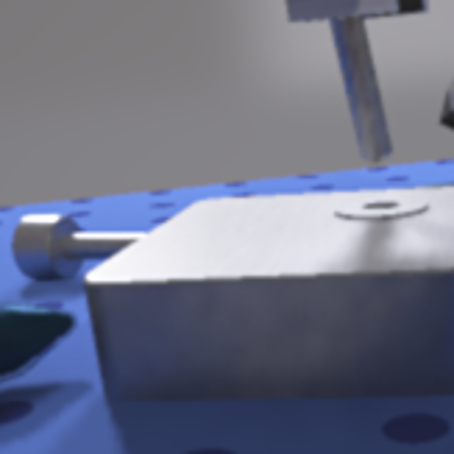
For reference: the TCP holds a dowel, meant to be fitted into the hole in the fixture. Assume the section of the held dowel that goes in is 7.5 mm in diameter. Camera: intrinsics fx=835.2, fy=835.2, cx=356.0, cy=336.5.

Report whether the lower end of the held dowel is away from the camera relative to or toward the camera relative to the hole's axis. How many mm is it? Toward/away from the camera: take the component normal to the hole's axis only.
Can't tell exactly from this view: probably between 5.0 mm toward and 10.0 mm away. I'd look again from closer, or from another side.
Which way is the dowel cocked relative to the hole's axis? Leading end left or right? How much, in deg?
9° right
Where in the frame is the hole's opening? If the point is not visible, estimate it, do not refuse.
(380, 205)
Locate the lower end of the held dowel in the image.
(378, 160)
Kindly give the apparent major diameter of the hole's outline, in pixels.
38
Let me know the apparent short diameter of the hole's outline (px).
7
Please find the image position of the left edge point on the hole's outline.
(362, 206)
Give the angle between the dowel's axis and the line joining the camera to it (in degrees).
78
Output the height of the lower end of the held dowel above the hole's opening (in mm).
10.5
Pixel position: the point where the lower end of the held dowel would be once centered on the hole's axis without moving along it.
(378, 160)
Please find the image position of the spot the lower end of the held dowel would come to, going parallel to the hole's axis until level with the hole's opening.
(381, 205)
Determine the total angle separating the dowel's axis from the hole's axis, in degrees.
10
